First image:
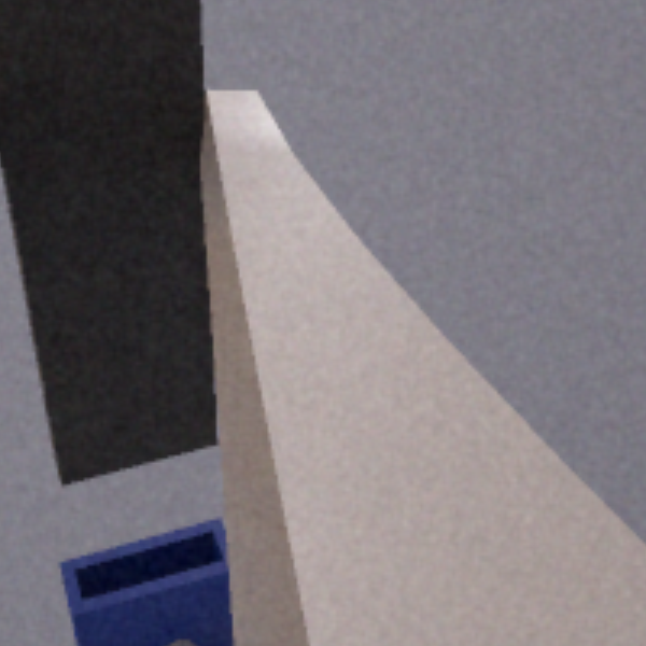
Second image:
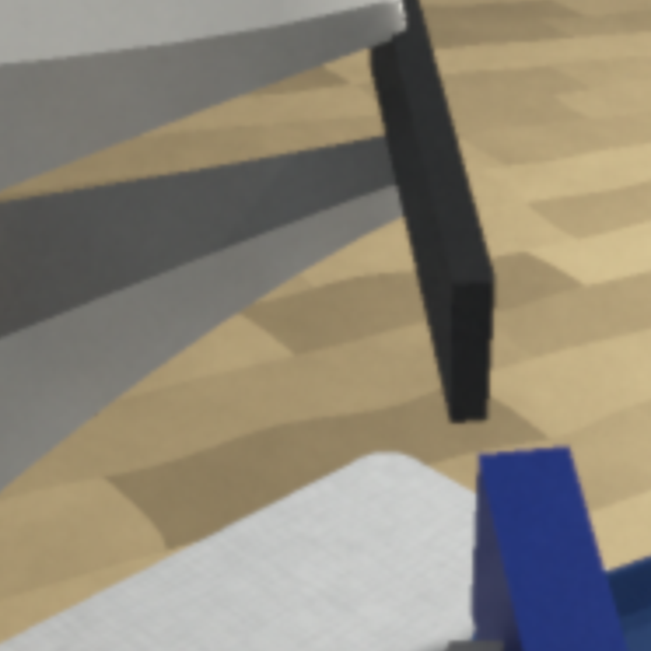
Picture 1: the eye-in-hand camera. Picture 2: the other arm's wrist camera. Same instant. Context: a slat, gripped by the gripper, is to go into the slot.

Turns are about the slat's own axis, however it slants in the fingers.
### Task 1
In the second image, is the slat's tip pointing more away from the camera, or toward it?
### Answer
Toward

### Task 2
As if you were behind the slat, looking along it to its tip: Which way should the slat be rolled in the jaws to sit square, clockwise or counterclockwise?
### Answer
Clockwise

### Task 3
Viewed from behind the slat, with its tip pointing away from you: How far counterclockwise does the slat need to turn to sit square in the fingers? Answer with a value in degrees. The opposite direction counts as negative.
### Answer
-15.5
